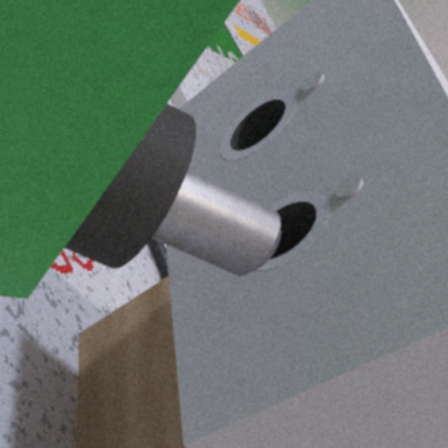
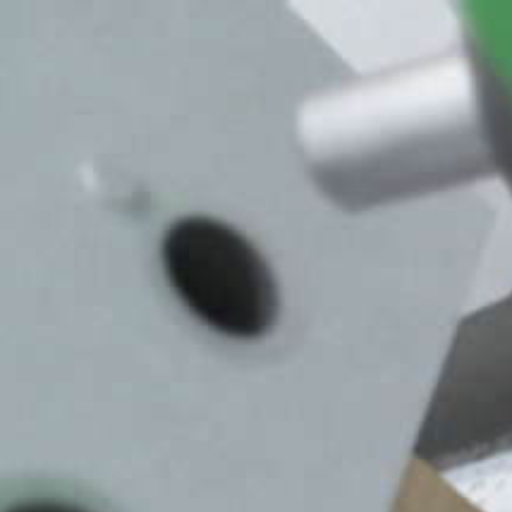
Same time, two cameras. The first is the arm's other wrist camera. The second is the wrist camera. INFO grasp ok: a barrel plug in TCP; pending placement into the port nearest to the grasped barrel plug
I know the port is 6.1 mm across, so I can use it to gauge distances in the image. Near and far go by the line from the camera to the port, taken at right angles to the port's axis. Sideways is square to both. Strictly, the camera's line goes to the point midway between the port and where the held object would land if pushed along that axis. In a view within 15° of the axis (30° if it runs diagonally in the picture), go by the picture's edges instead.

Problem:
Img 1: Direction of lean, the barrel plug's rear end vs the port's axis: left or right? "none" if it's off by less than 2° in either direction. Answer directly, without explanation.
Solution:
left
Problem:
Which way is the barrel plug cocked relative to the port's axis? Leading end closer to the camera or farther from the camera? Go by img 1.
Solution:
closer
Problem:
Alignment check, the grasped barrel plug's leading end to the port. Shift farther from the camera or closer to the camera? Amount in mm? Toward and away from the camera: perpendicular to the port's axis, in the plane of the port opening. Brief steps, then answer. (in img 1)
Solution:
Img 1: leading end at x=263, y=247, port at x=282, y=231
Img 2: leading end at x=324, y=155, port at x=223, y=277
Let g be the gap along the axis, d the offset away from img 1's camera, and s the offset to the right in img 1
s ≈ -1.9 mm
In img 1 it looks 0.0 mm out along the axis: 0.8 g + 0.59 d + 0.01 s = 0.0
In img 2 it looks 7.1 mm out along the axis: 0.72 g - 0.6 d - 0.35 s = 7.1
Solving: g = 4.2 mm, d = -5.7 mm
Answer: 5.7 mm farther
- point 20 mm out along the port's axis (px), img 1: x=141, y=71
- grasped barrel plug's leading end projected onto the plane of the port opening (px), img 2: x=270, y=200
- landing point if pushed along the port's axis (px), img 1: x=290, y=277
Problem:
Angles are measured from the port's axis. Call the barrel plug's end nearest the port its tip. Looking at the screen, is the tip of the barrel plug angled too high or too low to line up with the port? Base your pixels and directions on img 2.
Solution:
Too high
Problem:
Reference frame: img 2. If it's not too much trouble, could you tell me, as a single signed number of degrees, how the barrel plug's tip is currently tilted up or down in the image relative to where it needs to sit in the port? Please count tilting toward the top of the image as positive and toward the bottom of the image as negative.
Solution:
+19°
